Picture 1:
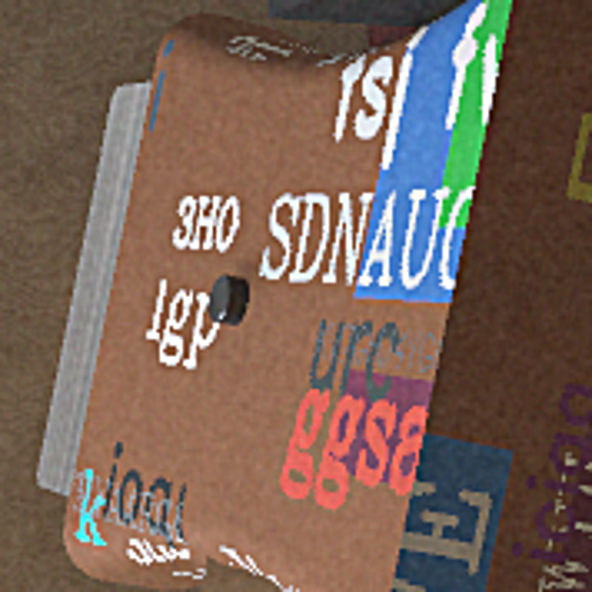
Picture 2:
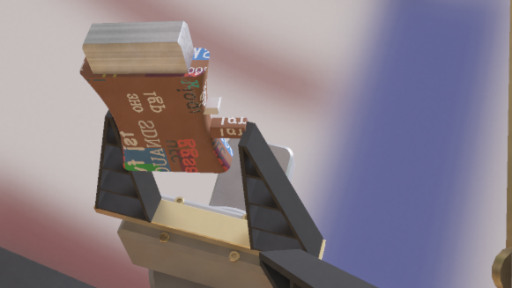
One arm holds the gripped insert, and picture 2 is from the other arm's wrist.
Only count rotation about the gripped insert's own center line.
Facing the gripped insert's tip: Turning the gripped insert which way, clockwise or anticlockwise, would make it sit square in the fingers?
Clockwise
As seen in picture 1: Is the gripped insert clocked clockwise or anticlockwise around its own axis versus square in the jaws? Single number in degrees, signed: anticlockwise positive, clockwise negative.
-10
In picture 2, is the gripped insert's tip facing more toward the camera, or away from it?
Toward
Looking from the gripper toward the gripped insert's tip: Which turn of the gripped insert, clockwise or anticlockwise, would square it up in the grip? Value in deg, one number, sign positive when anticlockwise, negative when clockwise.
10
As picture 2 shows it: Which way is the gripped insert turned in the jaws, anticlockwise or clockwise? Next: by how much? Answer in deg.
10° anticlockwise
